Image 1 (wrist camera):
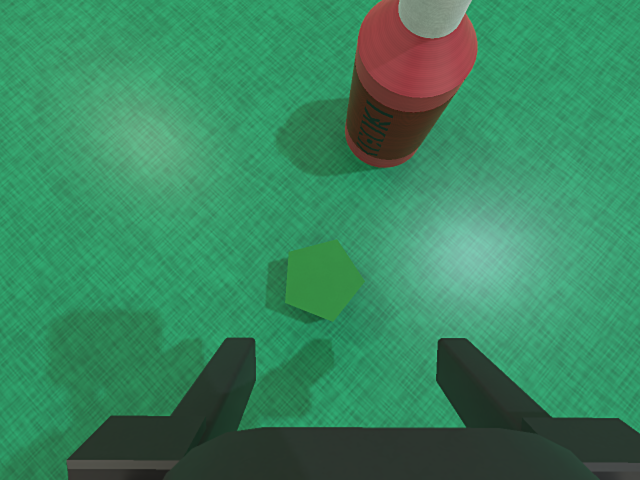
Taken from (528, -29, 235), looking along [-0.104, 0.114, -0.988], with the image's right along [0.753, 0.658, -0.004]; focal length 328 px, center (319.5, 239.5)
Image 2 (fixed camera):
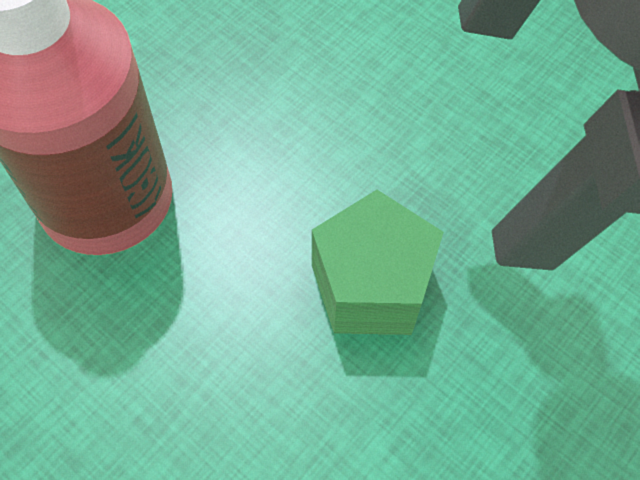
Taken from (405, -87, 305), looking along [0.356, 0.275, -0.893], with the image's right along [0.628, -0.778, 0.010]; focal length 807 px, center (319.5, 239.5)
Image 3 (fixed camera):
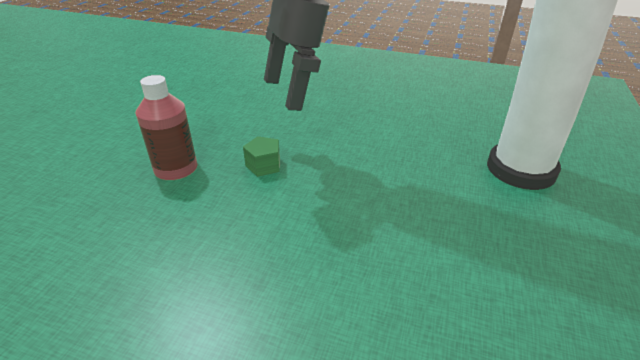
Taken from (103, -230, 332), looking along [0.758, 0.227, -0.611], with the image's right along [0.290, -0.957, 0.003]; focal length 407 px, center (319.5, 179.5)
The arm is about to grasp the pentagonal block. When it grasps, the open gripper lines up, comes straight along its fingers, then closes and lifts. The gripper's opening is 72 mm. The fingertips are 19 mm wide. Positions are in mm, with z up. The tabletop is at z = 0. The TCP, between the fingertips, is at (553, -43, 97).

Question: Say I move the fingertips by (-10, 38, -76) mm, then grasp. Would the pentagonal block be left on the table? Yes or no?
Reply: Yes

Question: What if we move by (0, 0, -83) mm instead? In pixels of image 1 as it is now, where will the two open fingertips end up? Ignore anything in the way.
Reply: (281, 332) and (391, 333)

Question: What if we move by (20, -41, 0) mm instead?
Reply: (222, 478) and (410, 479)

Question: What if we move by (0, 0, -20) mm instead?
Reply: (264, 350) and (420, 350)

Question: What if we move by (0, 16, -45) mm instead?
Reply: (292, 318) and (425, 319)

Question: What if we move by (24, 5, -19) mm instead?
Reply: (310, 377) and (468, 378)

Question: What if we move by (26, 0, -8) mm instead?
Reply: (305, 397) and (477, 398)
